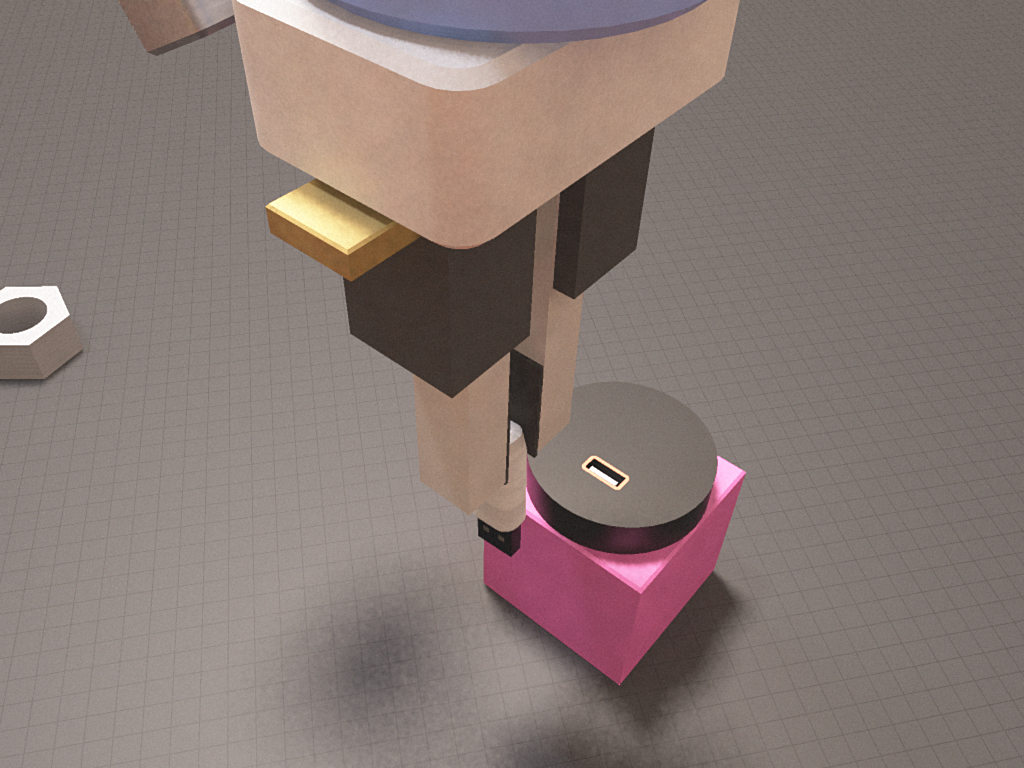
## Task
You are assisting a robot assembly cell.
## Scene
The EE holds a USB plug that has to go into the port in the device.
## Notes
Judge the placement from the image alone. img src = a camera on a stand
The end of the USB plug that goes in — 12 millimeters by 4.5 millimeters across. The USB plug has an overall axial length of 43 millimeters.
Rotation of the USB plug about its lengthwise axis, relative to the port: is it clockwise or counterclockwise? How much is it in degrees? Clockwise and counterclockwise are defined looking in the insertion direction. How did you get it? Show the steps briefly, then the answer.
Across its lower end, its midline runs from [482, 531] to [516, 552]
Matched to the port, that would run from [482, 531] to [515, 553]
So it's rolled about 1° counterclockwise
Final answer: 1 deg counterclockwise

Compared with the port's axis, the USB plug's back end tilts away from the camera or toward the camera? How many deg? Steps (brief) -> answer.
If it were straight, the USB plug would be seen about 35° from end-on
It's seen about 39° from end-on
Its back end leans 39 - 35 = 4° away from the camera, so its lower end points toward the camera
Final answer: 4 deg away

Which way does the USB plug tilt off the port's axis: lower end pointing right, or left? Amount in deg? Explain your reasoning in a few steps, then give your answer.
Lower end at [499, 542]
20 mm back along its center line: [498, 493]
If it were straight, that would be at [500, 497]
The difference has a component of 2.7 px left
At about 3.8 px/mm, that's 2.7 / 3.8 = 0.7 mm
Its back end leans asin(0.7 / 20) = 2° that way, so its lower end points right
Final answer: 2 deg right

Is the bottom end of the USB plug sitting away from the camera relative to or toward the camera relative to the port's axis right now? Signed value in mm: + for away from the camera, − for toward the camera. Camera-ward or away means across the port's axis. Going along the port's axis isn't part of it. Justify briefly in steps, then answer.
Lower end at [499, 542], port at [605, 472]
Gap along the axis ≈ 5.7 mm
Pushed straight in, it lands at [498, 553]
Its miss has a component of 92.0 px toward the camera
Scale that way ≈ 2.74 px/mm
Offset = 92.0 / 2.74 = 33.6 mm
Final answer: -33.6

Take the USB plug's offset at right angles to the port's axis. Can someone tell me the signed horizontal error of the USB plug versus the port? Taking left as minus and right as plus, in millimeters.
-28.6 mm
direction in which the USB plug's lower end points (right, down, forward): [0.00, 0.75, 0.66]
